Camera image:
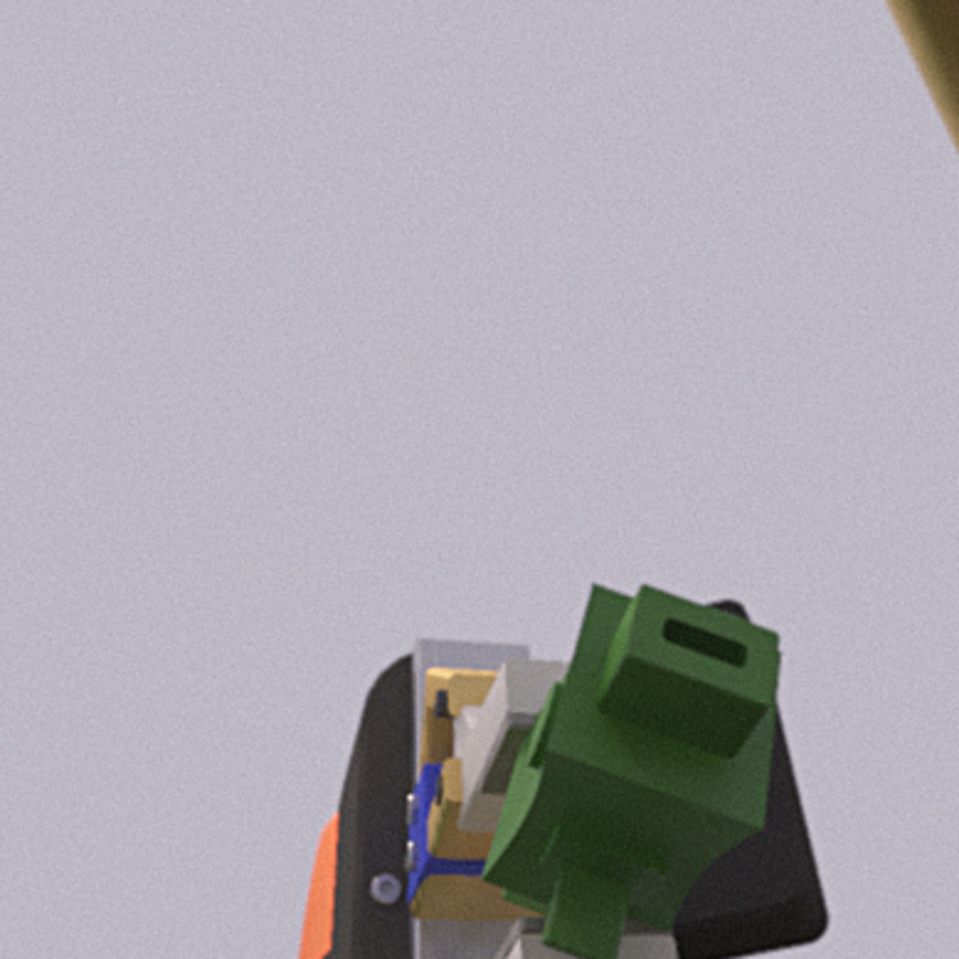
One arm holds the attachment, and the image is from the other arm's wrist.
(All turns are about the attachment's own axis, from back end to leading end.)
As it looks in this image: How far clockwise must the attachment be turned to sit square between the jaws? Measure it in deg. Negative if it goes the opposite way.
-19
